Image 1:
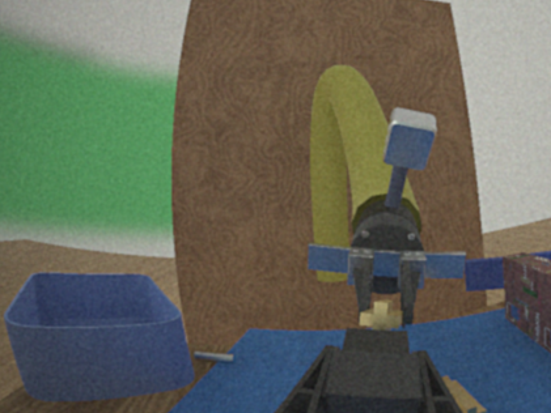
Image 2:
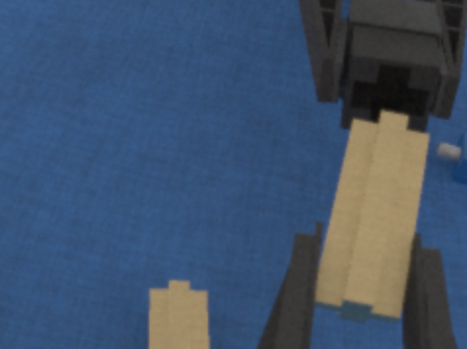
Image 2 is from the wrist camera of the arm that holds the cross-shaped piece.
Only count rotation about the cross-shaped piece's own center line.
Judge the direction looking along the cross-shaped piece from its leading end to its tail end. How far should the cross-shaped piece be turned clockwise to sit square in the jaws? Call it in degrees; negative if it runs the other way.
-1
